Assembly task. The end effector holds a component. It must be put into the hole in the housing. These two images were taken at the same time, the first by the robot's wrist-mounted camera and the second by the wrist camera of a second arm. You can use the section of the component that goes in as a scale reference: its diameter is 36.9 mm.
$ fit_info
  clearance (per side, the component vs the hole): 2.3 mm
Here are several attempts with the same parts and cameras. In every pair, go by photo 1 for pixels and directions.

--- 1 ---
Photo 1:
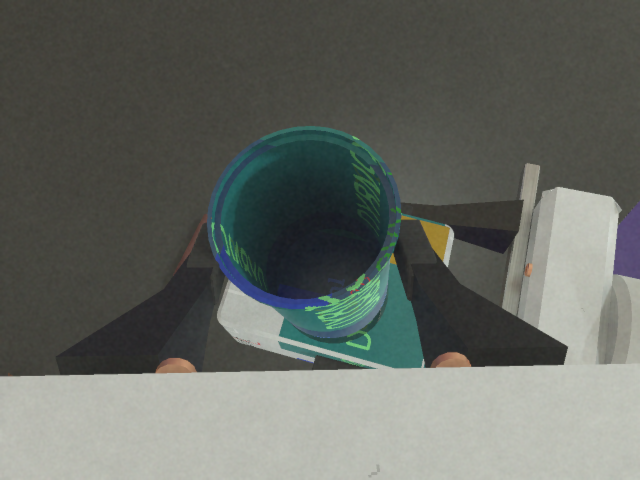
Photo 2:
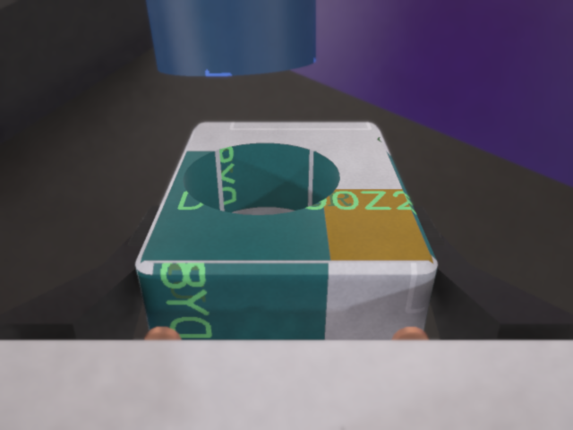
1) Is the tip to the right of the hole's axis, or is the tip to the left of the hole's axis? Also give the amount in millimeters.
left, 2.1 mm
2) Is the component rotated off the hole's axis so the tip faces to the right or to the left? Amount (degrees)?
right, 7°
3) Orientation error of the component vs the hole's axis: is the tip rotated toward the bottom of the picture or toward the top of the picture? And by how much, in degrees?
0°
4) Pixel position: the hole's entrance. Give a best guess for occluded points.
x=333, y=288
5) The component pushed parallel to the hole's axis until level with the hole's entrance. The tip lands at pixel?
x=328, y=300
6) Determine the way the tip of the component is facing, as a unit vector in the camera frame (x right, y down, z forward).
[0.12, 0.32, 0.94]

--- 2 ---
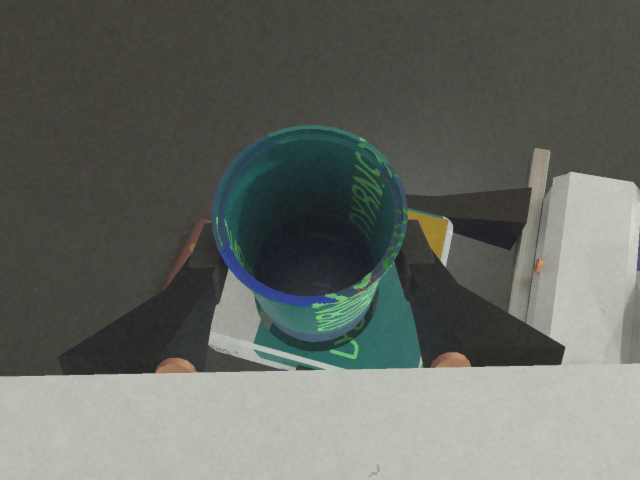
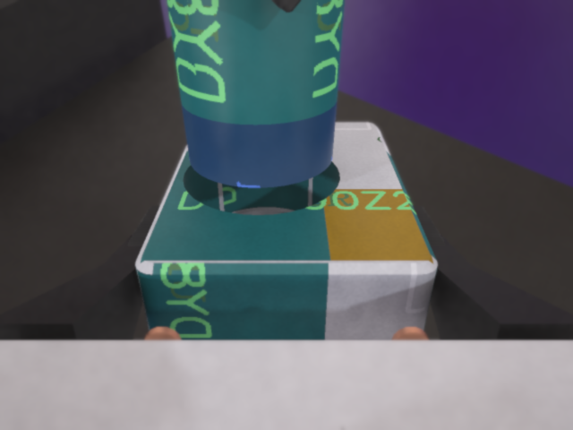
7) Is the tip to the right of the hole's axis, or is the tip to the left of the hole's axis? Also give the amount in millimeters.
0.0 mm
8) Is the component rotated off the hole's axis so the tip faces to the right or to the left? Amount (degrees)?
0°
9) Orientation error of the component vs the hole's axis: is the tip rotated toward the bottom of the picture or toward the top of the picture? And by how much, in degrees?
0°
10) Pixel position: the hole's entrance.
x=316, y=288
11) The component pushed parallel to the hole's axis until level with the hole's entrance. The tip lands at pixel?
x=316, y=288
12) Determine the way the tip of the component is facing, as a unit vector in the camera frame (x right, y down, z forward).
[0.02, 0.34, 0.94]
